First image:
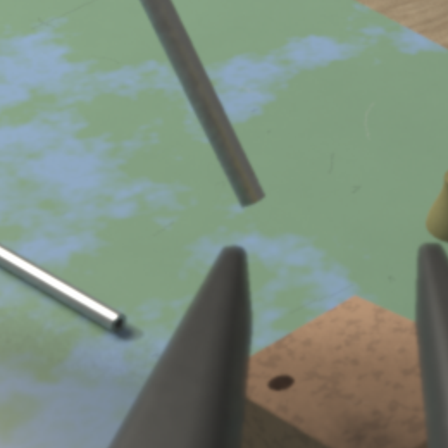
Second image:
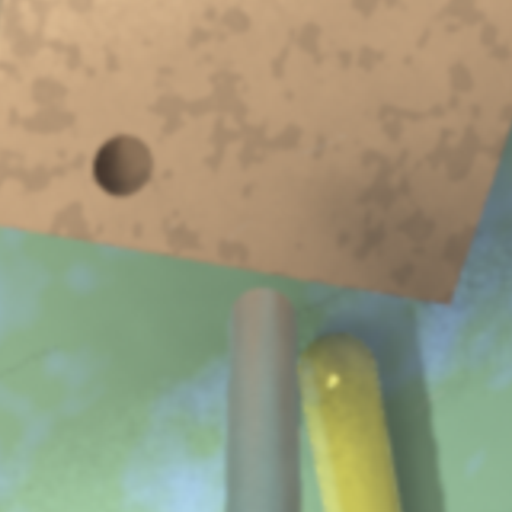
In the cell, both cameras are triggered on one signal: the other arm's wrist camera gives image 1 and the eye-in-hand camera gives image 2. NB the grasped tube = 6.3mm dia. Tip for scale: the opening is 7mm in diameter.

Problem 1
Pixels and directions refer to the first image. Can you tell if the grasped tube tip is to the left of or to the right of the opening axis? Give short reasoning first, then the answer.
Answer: Tip at [253, 200], opening at [280, 382]
Gap along the axis ≈ 50.0 mm
Pushed straight in, it lands at [288, 376]
Its miss has a component of 8.4 px right
Scale that way ≈ 3.9 px/mm
Offset = 8.4 / 3.9 = 2.2 mm
Final answer: right
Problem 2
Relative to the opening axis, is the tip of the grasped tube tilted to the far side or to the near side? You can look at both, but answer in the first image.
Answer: near side
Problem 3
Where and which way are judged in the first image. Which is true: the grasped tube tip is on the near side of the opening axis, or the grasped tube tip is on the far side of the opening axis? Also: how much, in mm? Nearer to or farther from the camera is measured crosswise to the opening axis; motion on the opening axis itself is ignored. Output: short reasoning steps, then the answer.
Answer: The first image: tip at [253, 200], opening at [280, 382]
The second image: tip at [263, 319], opening at [123, 166]
Let g be the gap along the axis, d the offset away from the first image's camera, and s the offset to the right in the first image
s ≈ 2.2 mm
In the first image it looks 42.7 mm out along the axis: 0.83 g + 0.56 d = 42.7
In the second image it looks 18.5 mm out along the axis: 0.42 g - 0.9 d - 0.1 s = 18.5
Solving: g = 49.8 mm, d = 2.4 mm
Final answer: far side, 2.4 mm
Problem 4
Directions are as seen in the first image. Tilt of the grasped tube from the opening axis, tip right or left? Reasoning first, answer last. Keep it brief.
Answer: Tip at [253, 200]
30 mm back along its center line: [194, 80]
If it were straight, that would be at [228, 76]
The difference has a component of 34.2 px left
At about 4.57 px/mm, that's 34.2 / 4.57 = 7.5 mm
Its tail end leans asin(7.5 / 30) = 14° that way, so its tip points right
Final answer: right
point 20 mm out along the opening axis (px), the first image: [267, 316]
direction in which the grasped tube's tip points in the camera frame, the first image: [0.39, 0.84, 0.38]
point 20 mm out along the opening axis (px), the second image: [172, 232]
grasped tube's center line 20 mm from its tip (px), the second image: [263, 422]
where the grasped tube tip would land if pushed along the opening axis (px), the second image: [122, 137]
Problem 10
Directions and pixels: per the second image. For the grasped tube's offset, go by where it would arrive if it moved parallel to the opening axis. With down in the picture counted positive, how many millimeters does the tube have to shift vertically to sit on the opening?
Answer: 3.2 mm
